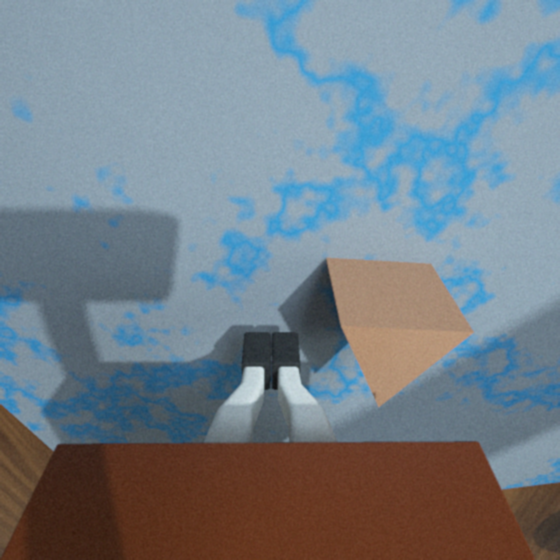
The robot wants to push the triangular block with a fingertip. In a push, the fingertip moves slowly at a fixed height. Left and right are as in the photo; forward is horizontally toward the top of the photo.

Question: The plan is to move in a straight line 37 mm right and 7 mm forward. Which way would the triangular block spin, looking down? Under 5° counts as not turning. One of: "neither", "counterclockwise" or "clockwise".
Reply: counterclockwise

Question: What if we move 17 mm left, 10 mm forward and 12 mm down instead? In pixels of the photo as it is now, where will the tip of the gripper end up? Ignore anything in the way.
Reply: (224, 302)

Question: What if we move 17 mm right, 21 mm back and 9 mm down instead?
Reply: (312, 364)

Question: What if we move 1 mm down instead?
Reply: (271, 342)
